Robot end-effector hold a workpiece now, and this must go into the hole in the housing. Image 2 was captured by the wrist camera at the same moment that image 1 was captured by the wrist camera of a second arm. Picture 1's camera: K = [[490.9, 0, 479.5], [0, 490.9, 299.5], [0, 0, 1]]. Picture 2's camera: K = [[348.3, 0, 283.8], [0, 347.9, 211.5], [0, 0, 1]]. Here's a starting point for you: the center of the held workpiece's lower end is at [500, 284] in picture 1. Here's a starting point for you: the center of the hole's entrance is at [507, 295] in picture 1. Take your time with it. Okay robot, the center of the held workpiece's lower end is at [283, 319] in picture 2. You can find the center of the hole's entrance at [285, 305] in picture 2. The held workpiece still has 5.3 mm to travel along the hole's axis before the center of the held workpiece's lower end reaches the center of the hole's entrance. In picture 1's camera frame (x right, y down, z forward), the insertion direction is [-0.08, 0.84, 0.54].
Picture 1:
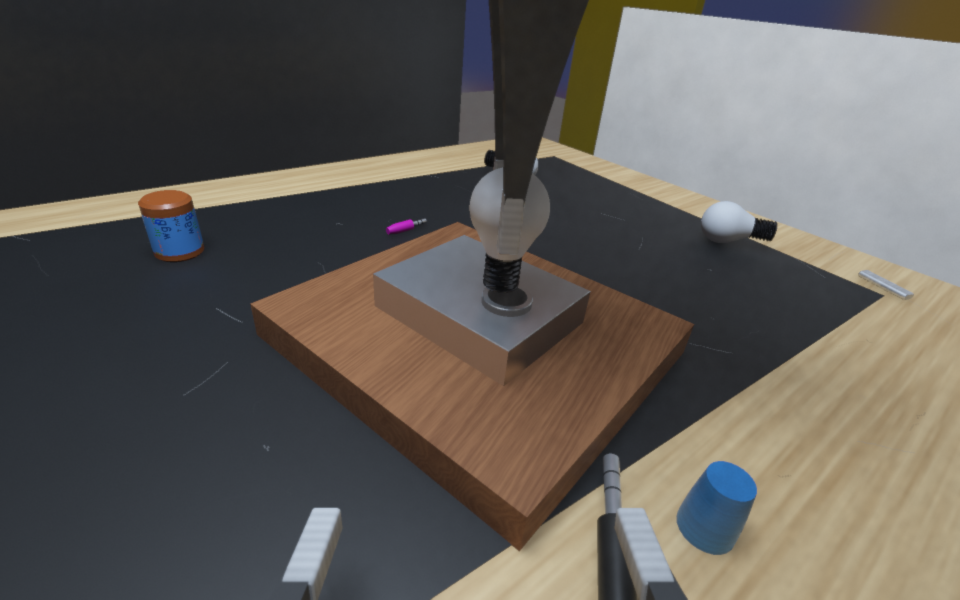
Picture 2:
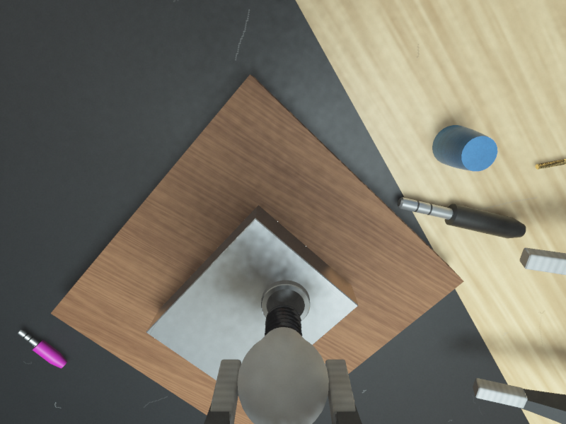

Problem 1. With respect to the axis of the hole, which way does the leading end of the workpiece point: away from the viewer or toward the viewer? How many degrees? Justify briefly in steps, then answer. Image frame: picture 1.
If it were straight, the workpiece would be seen about 59° from end-on
It's seen about 59° from end-on
Its rear end leans 59 - 59 = 0°
So: 0°
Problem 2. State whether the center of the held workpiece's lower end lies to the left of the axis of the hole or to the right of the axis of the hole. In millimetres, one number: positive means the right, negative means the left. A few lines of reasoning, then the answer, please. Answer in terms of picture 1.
Leading end at [500, 284], hole at [507, 295]
Gap along the axis ≈ 5.3 mm
Pushed straight in, it lands at [499, 293]
Its miss has a component of 8.2 px to the left
Scale that way ≈ 2.15 px/mm
Offset = 8.2 / 2.15 = 3.8 mm
So: -3.8
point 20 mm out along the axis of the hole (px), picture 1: [512, 257]
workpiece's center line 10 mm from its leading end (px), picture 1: [502, 265]
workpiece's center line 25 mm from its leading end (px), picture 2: [283, 357]
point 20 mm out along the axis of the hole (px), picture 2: [285, 333]
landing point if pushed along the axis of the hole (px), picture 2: [283, 312]
